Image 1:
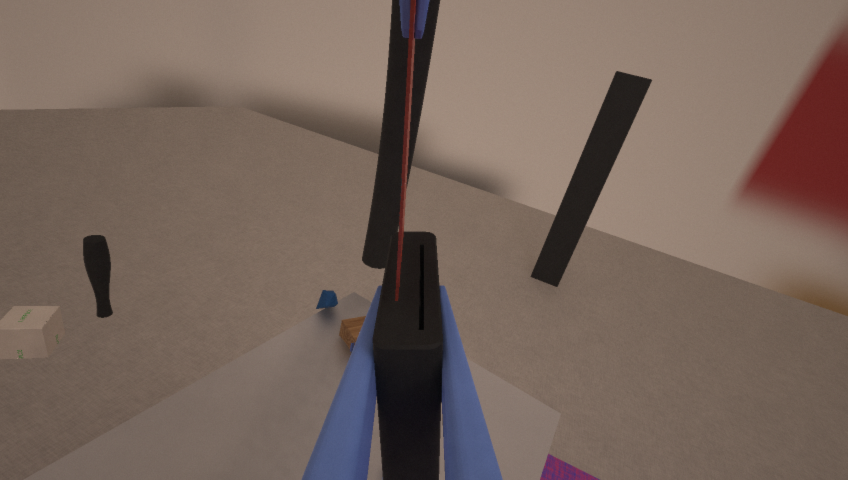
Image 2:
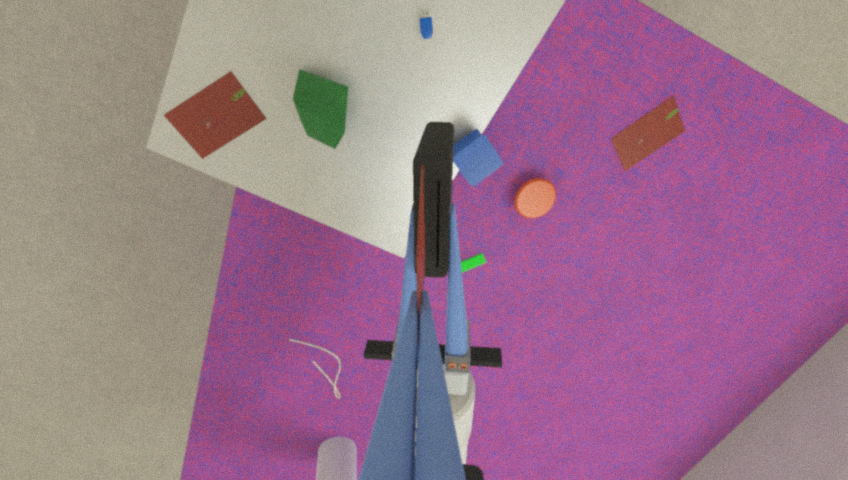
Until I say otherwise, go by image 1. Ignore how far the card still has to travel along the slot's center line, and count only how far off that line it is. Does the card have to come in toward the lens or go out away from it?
in
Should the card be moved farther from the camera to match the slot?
No
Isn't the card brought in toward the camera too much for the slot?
No
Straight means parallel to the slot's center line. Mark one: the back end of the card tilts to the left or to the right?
right
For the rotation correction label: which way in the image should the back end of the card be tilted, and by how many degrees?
Left, 4°
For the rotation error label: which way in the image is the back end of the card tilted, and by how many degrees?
Right, 4°
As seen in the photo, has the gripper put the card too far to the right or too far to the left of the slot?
It has put it too far to the left.
